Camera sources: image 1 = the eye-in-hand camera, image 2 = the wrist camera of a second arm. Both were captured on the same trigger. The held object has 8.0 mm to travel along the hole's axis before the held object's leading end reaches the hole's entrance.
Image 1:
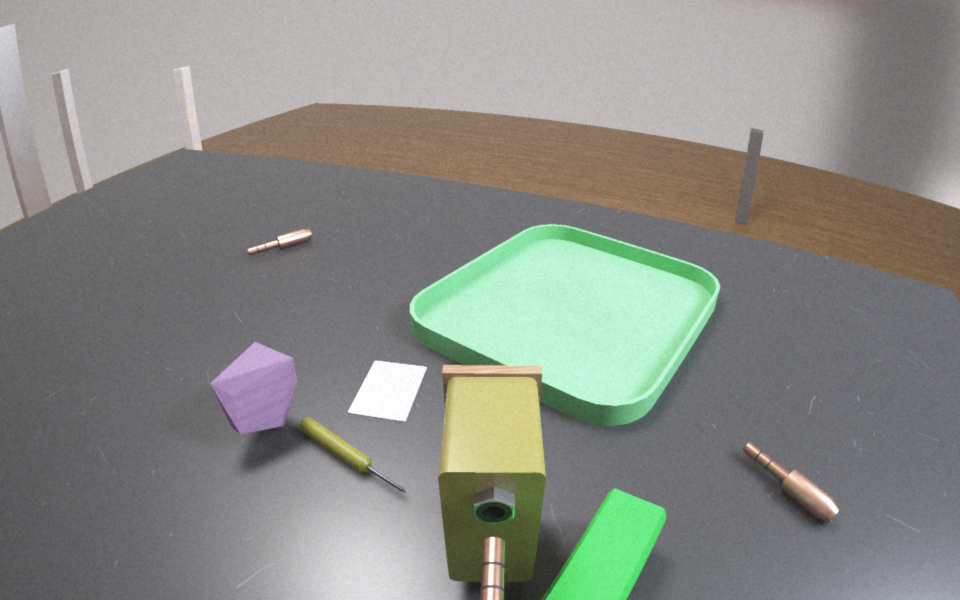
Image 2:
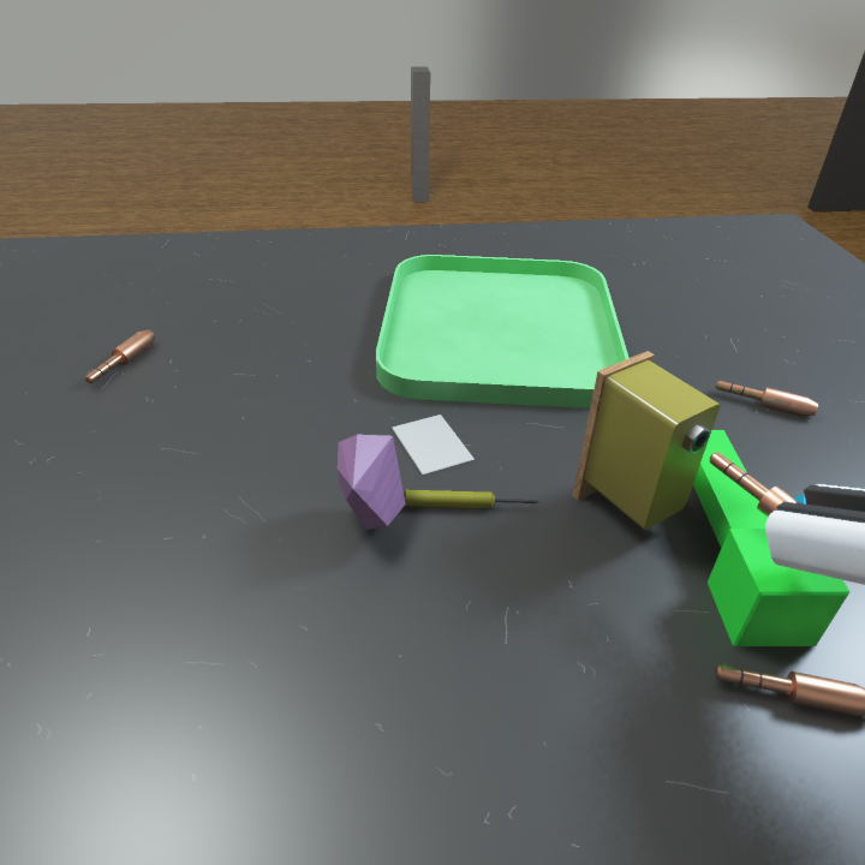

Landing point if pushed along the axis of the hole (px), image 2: (698,446)
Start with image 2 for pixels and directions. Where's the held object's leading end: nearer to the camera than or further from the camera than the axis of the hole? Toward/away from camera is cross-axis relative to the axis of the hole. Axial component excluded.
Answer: Further
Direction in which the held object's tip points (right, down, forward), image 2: [-0.53, -0.57, 0.63]
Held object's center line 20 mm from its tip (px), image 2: (748,483)
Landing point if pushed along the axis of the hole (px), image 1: (494,518)
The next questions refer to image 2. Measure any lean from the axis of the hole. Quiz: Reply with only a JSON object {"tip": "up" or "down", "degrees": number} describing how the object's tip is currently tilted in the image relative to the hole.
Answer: {"tip": "up", "degrees": 3}
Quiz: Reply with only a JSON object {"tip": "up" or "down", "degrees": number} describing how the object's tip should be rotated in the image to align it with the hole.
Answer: {"tip": "down", "degrees": 3}
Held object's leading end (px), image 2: (712,456)
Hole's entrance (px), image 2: (700,441)
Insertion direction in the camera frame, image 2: [-0.55, -0.53, 0.64]
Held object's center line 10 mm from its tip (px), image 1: (493,569)
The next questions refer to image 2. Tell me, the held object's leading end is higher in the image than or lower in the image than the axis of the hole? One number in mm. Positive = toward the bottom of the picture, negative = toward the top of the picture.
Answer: 2.2
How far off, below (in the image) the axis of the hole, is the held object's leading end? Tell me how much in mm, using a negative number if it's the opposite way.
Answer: 2.2
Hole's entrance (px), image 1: (493,512)
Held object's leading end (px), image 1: (494,539)
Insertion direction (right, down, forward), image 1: [0.02, -0.51, 0.86]
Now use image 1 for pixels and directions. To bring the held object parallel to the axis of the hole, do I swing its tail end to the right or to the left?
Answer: Right
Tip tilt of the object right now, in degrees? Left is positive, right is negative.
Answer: -2°
